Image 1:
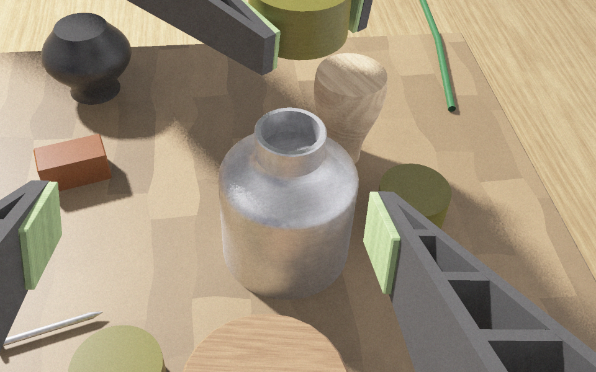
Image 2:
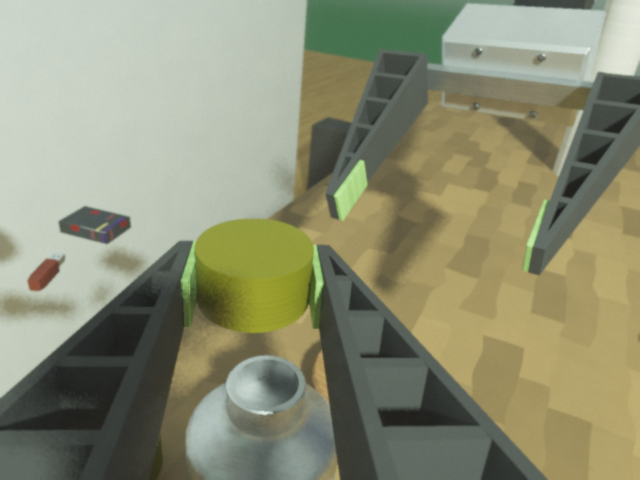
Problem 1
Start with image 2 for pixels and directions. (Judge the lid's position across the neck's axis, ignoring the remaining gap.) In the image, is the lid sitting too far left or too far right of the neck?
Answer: Left
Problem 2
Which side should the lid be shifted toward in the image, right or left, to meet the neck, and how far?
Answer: Right, 6 mm
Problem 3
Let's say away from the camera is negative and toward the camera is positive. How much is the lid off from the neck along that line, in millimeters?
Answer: +5 mm
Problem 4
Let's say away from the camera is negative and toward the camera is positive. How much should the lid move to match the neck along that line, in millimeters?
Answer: -5 mm
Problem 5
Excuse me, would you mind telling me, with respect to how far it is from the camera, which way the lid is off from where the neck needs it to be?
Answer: Too near the camera
